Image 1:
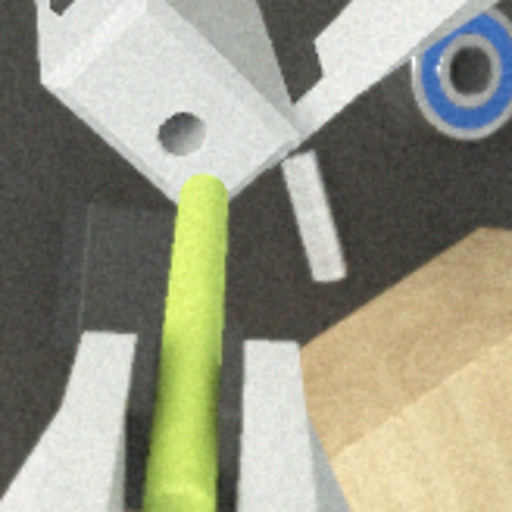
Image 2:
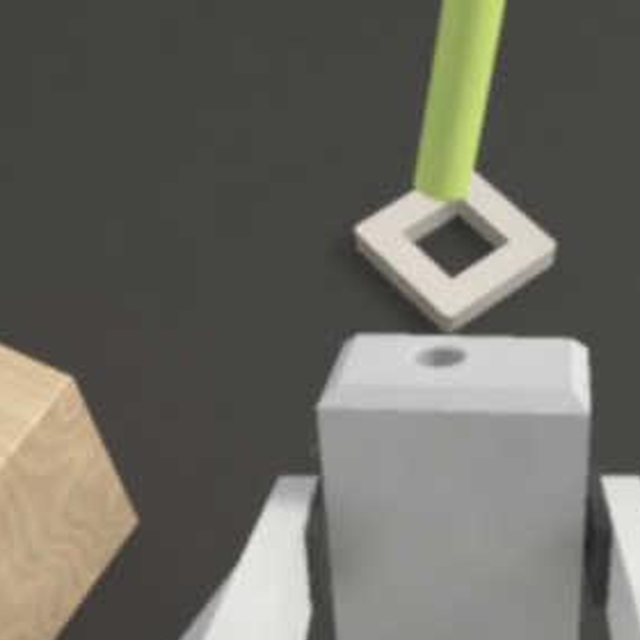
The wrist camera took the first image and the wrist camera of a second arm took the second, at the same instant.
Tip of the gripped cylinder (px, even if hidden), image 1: [203, 194]
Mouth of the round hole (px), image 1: [182, 136]
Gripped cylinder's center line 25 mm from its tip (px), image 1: [197, 277]
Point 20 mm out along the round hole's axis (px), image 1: [198, 209]
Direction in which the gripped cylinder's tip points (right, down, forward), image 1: [0.04, -0.51, 0.86]
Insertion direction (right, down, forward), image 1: [-0.09, -0.62, 0.78]
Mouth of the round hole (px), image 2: [437, 355]
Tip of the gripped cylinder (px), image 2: [440, 195]
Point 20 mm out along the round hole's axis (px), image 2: [434, 187]
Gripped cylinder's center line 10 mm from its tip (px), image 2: [456, 101]
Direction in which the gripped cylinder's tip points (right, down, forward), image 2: [-0.19, 0.83, 0.52]
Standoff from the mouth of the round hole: 19.6 mm
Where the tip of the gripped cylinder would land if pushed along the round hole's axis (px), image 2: [443, 361]
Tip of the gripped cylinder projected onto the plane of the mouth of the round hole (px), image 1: [188, 123]
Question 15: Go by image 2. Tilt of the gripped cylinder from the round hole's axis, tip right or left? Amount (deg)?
11° left
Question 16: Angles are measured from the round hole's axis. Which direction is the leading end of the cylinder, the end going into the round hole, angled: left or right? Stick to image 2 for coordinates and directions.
left
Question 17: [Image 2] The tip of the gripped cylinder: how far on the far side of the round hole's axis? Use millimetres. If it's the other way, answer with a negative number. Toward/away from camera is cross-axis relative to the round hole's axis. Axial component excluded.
-1.8
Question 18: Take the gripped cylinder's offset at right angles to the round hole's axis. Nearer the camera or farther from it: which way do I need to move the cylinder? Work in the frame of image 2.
Farther from it.
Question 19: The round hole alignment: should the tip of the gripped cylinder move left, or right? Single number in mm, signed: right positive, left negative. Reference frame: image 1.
-1.1
